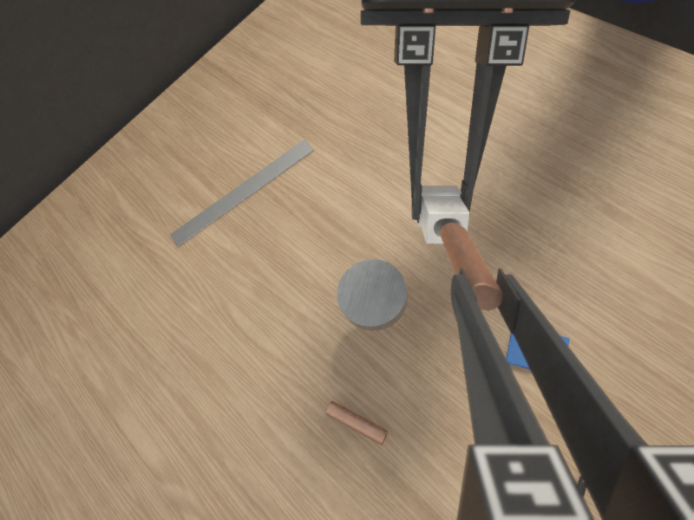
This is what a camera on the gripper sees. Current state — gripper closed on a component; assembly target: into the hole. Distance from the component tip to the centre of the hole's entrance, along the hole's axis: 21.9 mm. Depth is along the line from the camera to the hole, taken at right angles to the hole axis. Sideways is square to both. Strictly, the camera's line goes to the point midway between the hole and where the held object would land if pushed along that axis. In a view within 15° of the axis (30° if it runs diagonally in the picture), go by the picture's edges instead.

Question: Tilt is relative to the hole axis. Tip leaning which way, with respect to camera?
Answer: Toward the camera.
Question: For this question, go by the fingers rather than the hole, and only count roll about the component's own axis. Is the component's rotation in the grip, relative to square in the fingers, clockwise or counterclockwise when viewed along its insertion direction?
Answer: Clockwise
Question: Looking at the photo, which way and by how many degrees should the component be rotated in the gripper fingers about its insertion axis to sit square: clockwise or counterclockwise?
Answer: counterclockwise, 25°
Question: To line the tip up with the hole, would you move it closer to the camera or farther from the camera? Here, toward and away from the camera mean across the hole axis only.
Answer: Farther
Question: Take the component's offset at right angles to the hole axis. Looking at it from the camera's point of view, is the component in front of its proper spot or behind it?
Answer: front
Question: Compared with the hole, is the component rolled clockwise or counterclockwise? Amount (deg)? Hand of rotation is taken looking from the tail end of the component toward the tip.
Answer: Clockwise, 25°
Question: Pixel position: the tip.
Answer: [453, 233]
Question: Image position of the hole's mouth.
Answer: [447, 228]
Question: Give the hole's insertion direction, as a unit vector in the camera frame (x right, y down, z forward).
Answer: [0.04, -0.42, 0.91]
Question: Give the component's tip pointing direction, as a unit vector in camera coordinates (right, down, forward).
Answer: [0.02, -0.45, 0.89]
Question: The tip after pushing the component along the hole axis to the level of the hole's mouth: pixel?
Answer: [446, 217]
